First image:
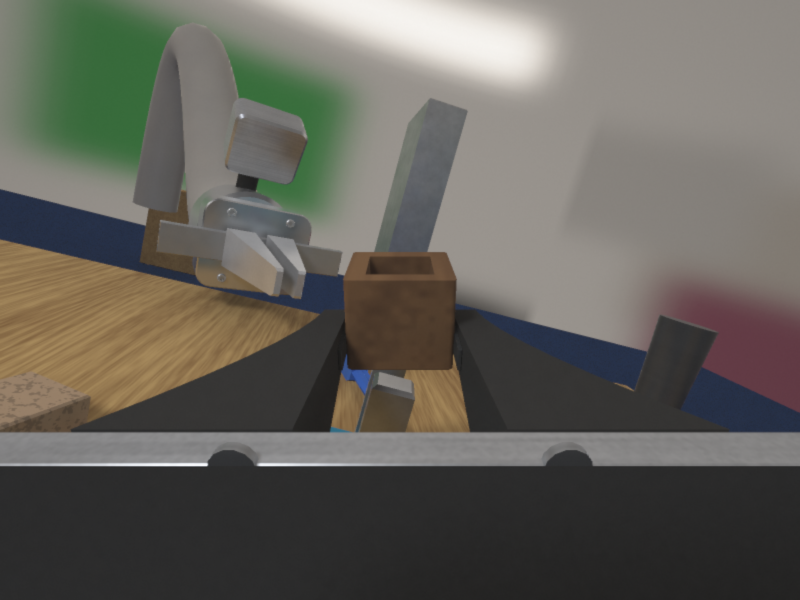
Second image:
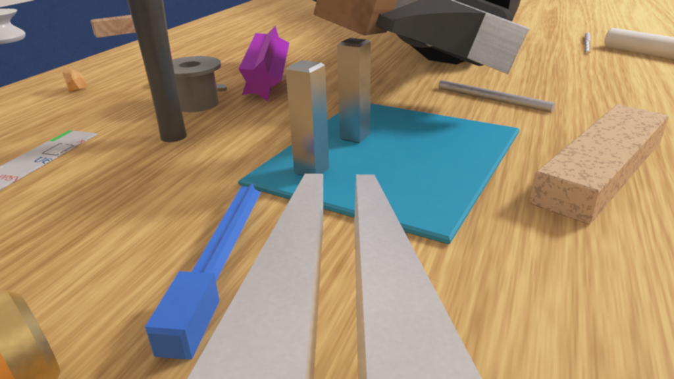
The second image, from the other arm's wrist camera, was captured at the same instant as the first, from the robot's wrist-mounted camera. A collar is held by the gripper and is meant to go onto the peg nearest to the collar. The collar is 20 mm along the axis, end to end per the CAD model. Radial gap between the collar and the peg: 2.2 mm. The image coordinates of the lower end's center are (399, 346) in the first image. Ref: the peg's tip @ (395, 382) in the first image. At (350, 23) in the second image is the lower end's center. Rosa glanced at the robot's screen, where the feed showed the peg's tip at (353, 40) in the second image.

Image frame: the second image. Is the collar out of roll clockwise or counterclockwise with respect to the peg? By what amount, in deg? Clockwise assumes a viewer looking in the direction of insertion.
counterclockwise, 2 degrees
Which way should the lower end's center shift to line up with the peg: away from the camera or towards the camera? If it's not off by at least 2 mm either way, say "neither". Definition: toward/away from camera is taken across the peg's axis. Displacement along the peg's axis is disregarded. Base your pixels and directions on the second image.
away
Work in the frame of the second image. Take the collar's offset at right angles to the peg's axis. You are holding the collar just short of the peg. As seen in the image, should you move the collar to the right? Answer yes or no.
Yes
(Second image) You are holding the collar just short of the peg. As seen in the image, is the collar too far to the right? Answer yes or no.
No
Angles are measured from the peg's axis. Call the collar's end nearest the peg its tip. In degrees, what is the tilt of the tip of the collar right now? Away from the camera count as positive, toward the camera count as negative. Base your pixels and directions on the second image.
-2°
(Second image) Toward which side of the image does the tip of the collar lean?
Left
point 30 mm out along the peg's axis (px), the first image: (431, 257)
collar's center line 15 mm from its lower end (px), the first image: (399, 286)
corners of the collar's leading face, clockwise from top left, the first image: (356, 327), (443, 327), (453, 370), (346, 370)
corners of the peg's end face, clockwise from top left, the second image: (340, 42), (349, 37), (367, 39), (358, 44)
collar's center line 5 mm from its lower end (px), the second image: (354, 10)
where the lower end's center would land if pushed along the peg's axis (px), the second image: (351, 43)
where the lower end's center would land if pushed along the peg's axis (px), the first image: (391, 375)
